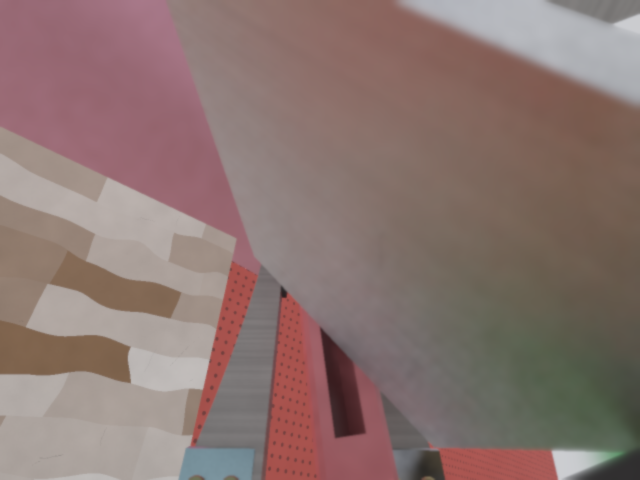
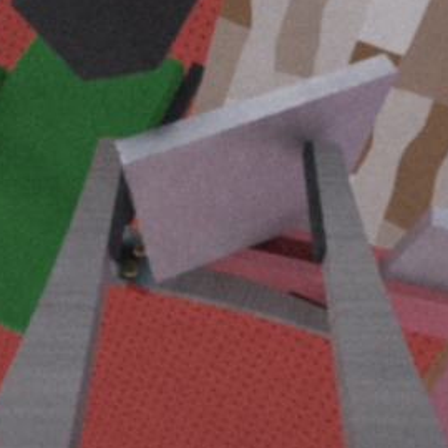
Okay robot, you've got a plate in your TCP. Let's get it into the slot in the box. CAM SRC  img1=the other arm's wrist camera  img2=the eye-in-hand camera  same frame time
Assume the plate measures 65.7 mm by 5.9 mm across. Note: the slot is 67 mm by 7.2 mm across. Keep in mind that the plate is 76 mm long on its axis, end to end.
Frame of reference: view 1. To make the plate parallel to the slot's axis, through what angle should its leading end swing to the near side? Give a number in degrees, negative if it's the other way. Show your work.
Leading end at [338, 329]
50 mm back along its center line: [357, 216]
If it were straight, that would be at [369, 207]
The difference has a component of 10.2 px to the near side
At about 5.76 px/mm, that's 10.2 / 5.76 = 1.8 mm
Its back end leans asin(1.8 / 50) = 2° that way, so its leading end points to the far side
=> 2
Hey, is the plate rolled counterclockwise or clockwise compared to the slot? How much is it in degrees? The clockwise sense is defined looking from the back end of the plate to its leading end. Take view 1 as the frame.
counterclockwise, 35°
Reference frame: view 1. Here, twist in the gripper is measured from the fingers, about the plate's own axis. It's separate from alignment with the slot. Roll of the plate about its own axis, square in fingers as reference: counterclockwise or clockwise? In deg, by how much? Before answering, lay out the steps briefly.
Across its leading end, its midline runs from [262, 250] to [441, 436]
Square in the fingers, that would run from [301, 231] to [393, 475]
So it's rolled about 24° counterclockwise
=> counterclockwise, 24°
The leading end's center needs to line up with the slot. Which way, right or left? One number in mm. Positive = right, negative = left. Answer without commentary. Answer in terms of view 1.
-4.2
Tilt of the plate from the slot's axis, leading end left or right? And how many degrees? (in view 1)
right, 2°
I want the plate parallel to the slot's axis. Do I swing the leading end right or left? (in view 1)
left
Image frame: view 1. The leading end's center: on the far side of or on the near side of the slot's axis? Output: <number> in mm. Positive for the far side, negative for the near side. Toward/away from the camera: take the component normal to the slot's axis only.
-8.6
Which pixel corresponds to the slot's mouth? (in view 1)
[328, 297]
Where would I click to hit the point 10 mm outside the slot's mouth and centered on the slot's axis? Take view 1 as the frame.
[330, 281]
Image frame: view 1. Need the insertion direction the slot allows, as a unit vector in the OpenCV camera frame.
[-0.04, 0.56, 0.83]
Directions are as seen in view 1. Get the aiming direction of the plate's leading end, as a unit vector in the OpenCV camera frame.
[0.00, 0.54, 0.84]
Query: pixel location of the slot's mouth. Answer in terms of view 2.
[272, 243]
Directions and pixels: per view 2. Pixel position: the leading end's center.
[244, 239]
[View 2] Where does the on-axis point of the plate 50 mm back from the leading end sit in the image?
[254, 165]
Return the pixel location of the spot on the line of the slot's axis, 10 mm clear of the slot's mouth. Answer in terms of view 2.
[275, 233]
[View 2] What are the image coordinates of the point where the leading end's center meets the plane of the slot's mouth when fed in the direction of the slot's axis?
[244, 240]
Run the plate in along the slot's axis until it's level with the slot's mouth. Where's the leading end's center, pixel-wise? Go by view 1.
[338, 330]
